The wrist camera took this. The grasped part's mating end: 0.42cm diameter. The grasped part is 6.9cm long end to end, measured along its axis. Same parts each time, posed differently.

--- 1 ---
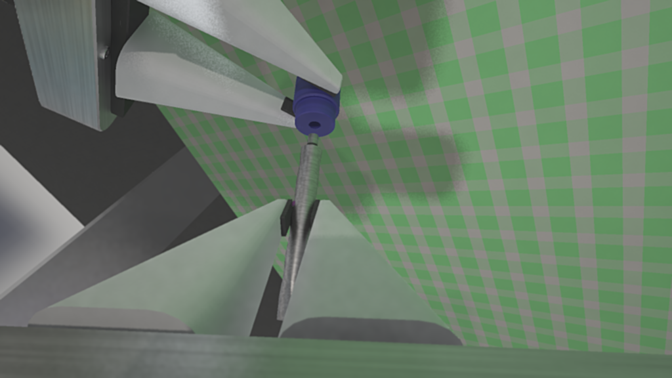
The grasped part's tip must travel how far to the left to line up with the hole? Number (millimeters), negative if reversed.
-0.2
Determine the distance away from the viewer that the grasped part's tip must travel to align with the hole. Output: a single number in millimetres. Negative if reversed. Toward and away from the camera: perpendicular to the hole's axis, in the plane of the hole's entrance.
1.4
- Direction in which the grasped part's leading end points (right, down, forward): [0.09, -0.92, 0.39]

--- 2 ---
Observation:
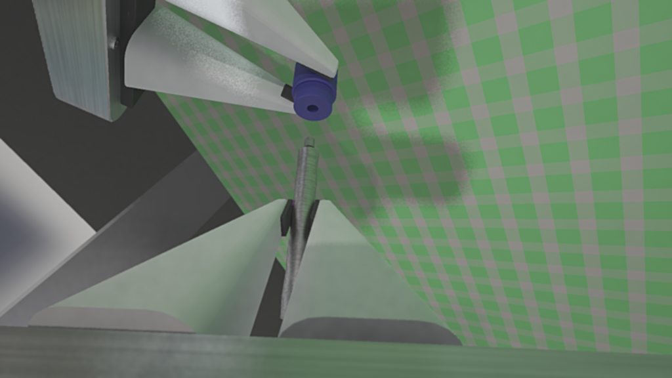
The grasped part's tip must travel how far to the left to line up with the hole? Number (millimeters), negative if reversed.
0.0
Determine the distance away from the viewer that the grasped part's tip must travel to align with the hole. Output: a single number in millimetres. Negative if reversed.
0.0
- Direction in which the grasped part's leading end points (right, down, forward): [0.05, -0.87, 0.49]

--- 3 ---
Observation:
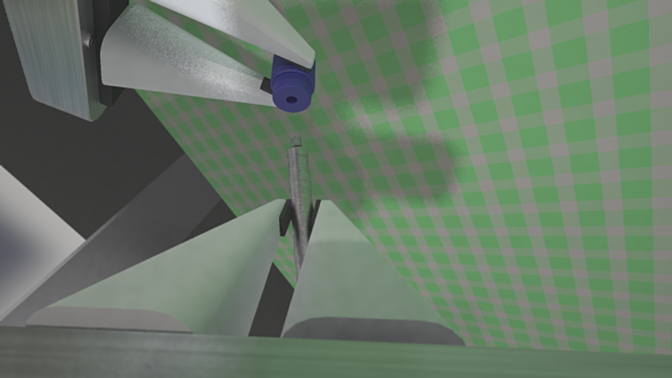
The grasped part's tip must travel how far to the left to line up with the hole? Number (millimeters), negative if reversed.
2.9
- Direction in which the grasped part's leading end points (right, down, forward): [-0.12, -0.87, 0.47]
